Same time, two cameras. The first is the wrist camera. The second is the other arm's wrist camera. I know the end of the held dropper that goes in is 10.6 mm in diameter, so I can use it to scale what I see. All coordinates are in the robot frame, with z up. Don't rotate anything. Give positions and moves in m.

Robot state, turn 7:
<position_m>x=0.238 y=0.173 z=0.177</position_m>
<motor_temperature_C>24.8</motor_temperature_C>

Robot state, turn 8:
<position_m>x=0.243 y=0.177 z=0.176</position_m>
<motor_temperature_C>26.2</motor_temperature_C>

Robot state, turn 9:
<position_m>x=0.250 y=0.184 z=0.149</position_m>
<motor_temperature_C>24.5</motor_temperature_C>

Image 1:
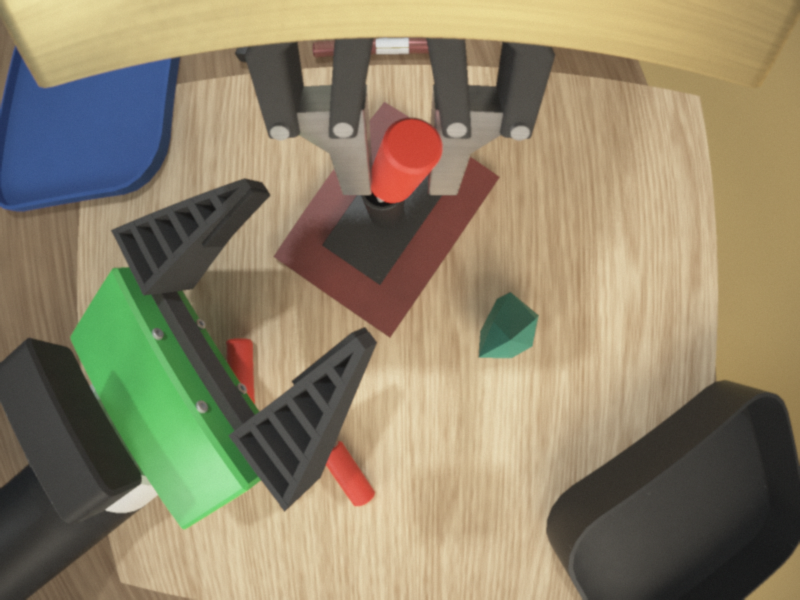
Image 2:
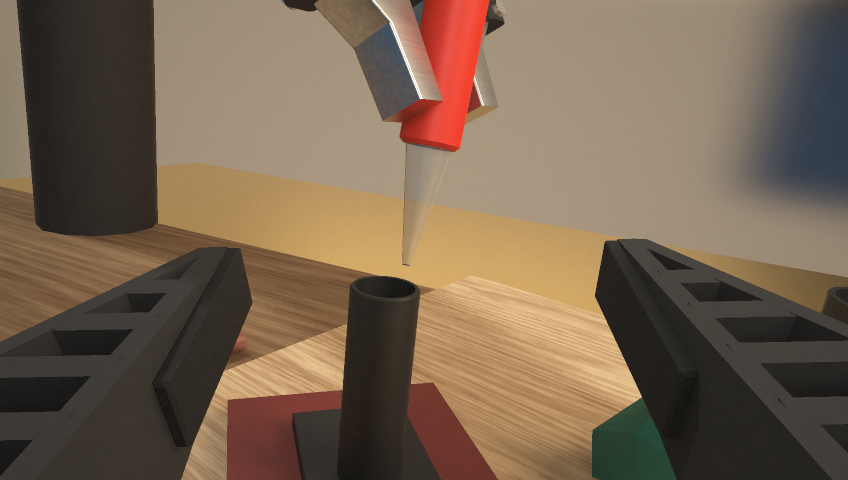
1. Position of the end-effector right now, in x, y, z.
x=0.250 y=0.184 z=0.149

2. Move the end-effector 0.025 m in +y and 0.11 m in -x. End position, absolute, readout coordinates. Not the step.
x=0.140 y=0.209 z=0.149
